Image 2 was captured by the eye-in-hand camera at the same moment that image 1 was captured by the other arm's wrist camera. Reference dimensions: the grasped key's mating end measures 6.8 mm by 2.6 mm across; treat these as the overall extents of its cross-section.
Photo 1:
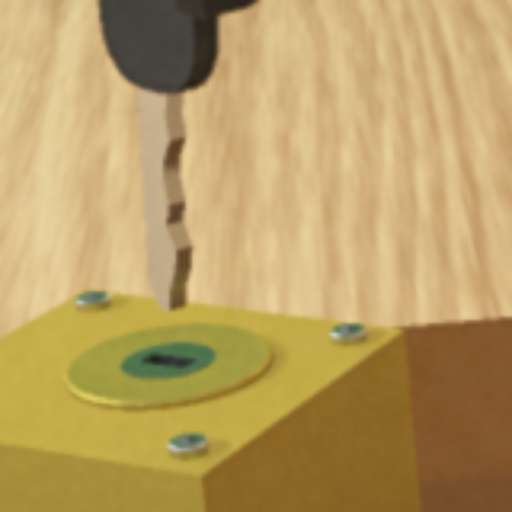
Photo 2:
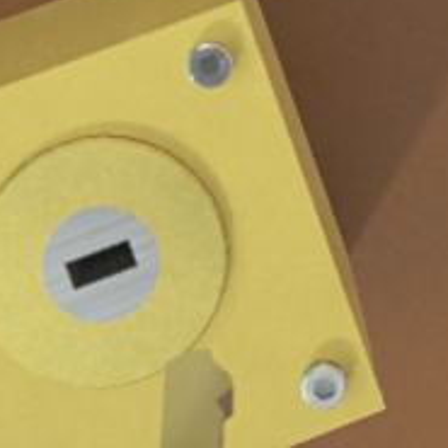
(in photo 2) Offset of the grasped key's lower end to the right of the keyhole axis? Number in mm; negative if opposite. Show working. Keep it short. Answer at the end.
Tip at x=199, y=362, keyhole at x=101, y=264
Gap along the axis ≈ 12.0 mm
Pushed straight in, it lands at x=200, y=308
Its miss has a component of 103.7 px to the right
Scale that way ≈ 9.15 px/mm
Offset = 103.7 / 9.15 = 11.3 mm
Answer: 11.3
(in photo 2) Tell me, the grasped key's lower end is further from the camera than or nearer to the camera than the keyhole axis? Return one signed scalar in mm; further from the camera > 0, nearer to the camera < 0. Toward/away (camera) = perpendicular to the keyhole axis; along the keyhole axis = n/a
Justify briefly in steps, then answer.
Photo 2: tip at x=199, y=362, keyhole at x=101, y=264
Photo 1: tip at x=173, y=307, keyhole at x=168, y=361
Let g be the gap along the axis, d the offset away from photo 2's camera, and s the offset to the right in photo 2
s ≈ 11.3 mm
In photo 2 it looks 7.5 mm out along the axis: 0.4 g + 0.91 d - 0.08 s = 7.5
In photo 1 it looks 6.8 mm out along the axis: 0.93 g - 0.17 d - 0.33 s = 6.8
Solving: g = 12.0 mm, d = 3.9 mm
Answer: 3.9
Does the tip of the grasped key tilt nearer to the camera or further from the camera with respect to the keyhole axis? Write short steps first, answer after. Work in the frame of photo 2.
If it were straight, the grasped key would be seen about 27° from end-on
It's seen about 22° from end-on
Its tail end leans 27 - 22 = 5° nearer to the camera, so its tip points further from the camera
Answer: Further
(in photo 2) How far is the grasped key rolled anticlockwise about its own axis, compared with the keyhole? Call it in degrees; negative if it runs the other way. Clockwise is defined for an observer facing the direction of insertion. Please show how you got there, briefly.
Across its tip, its midline runs from x=189, y=363 to x=209, y=362
Matched to the keyhole, that would run from x=190, y=366 to x=209, y=358
So it's rolled about 20° clockwise
Answer: -20
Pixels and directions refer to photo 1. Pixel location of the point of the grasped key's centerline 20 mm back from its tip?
x=165, y=156
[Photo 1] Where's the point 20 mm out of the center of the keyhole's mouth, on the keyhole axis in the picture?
x=150, y=220
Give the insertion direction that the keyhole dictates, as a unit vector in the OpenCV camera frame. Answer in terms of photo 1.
[0.06, 0.94, 0.33]
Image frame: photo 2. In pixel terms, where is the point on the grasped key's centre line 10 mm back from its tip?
x=199, y=407
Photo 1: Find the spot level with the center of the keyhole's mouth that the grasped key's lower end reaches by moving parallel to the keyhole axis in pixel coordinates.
x=184, y=393
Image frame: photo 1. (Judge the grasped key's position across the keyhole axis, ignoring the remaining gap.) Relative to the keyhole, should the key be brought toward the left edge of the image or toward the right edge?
It should be brought toward the left edge.
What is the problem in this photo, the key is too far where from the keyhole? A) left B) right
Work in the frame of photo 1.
B
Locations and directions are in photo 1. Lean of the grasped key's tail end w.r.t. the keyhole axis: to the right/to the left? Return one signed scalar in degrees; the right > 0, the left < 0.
4
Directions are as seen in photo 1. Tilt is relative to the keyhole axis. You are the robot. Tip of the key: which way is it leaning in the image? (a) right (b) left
b
